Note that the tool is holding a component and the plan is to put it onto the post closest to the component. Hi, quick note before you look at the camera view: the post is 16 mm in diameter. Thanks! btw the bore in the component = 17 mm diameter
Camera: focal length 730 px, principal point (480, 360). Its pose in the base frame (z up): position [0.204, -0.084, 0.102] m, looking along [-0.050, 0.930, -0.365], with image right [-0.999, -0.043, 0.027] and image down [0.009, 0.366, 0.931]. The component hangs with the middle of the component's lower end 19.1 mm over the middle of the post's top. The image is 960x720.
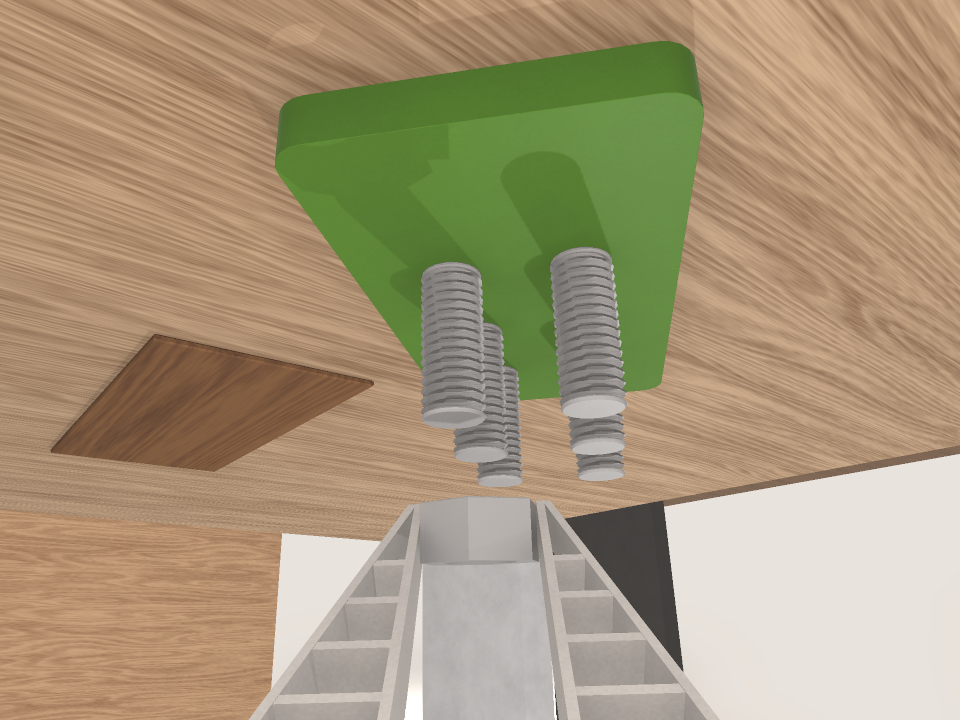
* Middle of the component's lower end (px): (479, 503)
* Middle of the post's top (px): (453, 420)
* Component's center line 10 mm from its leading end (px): (480, 546)
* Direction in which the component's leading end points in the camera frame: [-0.02, -0.95, 0.31]
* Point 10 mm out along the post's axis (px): (454, 461)
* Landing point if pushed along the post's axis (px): (477, 426)
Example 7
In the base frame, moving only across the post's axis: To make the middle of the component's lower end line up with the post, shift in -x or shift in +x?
+x
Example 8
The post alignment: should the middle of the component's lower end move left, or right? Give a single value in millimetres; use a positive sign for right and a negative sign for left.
-5.7
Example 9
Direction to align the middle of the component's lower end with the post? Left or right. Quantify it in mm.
Left, 5.7 mm
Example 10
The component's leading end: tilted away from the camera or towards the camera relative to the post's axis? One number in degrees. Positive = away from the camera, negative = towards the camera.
-4
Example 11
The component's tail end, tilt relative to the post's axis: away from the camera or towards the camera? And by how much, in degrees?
Away, 4°
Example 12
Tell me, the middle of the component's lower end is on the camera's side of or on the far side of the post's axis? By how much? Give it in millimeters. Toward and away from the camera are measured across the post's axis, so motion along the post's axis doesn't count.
Far side, 5.3 mm
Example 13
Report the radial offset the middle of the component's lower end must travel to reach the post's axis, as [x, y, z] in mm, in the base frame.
[5.9, -5.1, 0.0]
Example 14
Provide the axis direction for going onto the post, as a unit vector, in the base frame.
[0.00, 0.00, -1.00]
